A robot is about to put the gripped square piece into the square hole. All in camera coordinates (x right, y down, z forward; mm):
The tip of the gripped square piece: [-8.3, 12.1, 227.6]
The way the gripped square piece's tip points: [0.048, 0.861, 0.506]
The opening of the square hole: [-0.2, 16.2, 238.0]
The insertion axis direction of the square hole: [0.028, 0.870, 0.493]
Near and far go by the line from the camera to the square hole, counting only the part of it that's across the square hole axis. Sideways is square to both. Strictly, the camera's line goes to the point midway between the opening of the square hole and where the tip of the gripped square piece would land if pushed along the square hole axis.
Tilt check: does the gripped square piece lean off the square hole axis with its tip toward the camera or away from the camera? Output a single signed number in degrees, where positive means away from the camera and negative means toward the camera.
0.9

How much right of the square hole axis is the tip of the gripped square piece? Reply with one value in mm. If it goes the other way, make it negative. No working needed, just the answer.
-8.2

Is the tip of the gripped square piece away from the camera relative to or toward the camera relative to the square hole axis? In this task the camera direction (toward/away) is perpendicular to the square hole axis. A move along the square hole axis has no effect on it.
toward

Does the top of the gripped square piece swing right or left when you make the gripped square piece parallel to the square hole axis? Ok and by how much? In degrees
right, 1.2 degrees
